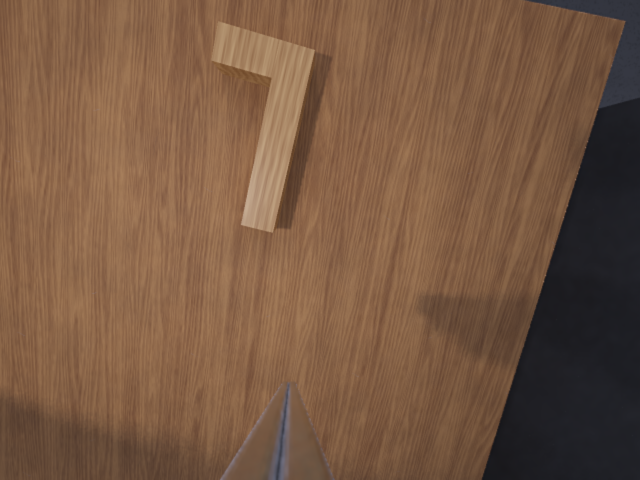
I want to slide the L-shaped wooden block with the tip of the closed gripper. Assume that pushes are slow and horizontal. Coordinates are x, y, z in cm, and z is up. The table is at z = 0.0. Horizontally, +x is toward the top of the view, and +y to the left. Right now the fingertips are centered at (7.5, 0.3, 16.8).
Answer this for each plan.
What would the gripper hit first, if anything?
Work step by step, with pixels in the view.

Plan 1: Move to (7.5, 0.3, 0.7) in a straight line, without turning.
Path of the gripper's tip: (289, 394) to (301, 278)
Height above the table: 16.8 cm to 0.7 cm
Nothing is in the way.
Answer: Nothing
